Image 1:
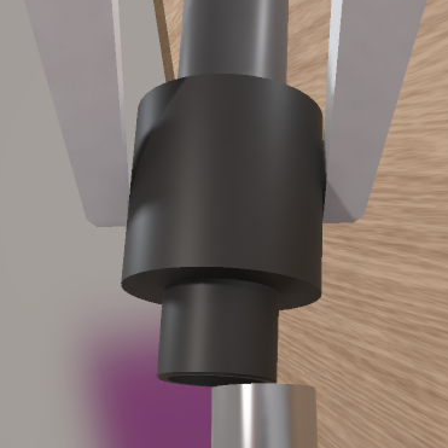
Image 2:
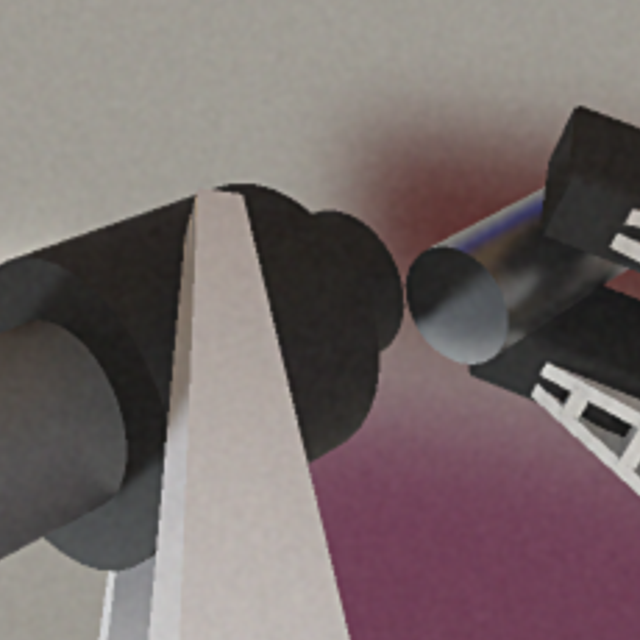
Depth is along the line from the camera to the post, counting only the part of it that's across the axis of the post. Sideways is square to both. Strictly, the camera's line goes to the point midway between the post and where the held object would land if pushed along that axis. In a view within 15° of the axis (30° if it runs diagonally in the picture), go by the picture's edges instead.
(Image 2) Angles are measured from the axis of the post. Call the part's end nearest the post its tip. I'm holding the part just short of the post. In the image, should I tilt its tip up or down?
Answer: Up

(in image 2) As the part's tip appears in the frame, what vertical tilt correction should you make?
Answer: Tip tilted up

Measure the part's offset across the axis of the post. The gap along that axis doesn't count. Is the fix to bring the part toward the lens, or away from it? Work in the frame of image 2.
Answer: Toward the lens, 12 mm.

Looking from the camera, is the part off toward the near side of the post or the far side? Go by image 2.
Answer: Far side

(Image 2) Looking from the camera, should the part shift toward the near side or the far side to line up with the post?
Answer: Near side

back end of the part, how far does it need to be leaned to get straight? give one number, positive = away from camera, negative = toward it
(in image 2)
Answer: +2°

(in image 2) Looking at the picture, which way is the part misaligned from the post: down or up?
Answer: Up

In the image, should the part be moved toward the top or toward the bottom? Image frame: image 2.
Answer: Bottom

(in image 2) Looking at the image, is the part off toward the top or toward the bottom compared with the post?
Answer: It's off toward the top of the image.
